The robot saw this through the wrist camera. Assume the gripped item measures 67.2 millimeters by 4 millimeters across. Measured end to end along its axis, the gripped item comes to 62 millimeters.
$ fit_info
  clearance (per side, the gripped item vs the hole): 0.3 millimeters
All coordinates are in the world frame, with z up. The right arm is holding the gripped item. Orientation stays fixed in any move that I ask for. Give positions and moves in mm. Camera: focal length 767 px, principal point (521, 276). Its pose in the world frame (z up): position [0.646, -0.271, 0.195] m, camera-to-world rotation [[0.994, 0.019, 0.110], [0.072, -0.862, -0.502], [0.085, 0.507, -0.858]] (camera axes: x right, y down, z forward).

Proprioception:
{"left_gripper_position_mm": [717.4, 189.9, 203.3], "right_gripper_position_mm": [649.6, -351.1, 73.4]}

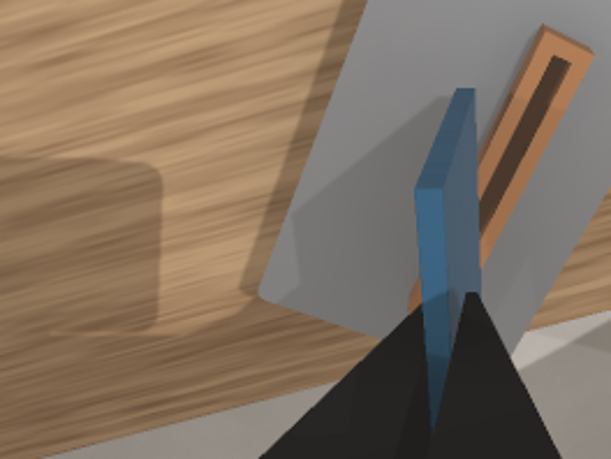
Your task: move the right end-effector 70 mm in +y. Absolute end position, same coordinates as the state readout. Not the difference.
[649.6, -281.1, 73.4]
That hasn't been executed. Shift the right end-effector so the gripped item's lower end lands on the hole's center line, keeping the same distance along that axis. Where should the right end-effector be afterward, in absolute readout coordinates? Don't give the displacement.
[654.5, -342.3, 73.4]
